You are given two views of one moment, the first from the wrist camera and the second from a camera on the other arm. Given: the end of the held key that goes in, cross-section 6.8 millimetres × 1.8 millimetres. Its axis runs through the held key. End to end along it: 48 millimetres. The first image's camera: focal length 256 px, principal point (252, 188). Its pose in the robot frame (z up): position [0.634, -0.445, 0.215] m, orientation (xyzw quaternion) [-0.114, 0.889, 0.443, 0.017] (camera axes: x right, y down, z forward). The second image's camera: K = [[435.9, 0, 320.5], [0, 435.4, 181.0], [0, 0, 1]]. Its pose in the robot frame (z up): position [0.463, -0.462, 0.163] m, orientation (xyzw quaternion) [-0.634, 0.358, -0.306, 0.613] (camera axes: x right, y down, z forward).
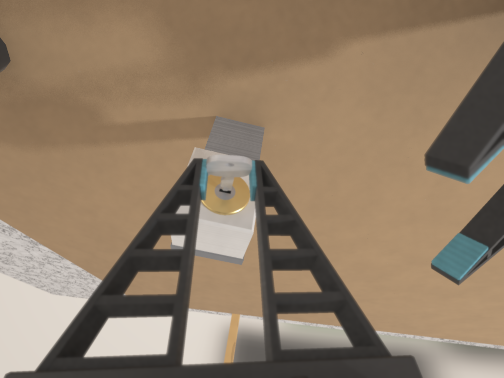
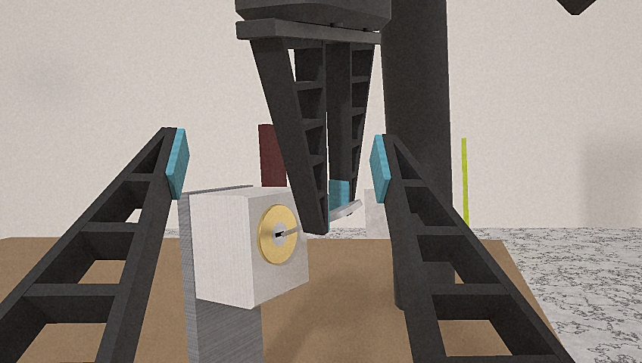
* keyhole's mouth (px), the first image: (225, 191)
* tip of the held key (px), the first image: (225, 189)
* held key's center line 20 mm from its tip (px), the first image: (227, 179)
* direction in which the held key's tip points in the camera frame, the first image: [-0.14, 0.28, 0.95]
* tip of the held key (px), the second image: (282, 234)
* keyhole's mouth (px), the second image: (279, 234)
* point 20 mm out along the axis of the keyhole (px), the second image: (310, 236)
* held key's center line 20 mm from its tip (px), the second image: (311, 223)
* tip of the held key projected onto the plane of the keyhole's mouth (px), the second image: (279, 234)
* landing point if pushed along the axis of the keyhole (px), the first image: (225, 191)

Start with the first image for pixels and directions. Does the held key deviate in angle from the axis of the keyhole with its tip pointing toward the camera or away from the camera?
away

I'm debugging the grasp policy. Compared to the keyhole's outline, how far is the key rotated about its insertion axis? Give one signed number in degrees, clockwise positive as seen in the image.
-11°

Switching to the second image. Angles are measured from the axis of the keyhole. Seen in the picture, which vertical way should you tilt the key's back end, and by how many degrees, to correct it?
Down, 19°

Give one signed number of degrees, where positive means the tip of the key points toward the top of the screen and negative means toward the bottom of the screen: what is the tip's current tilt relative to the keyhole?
-19
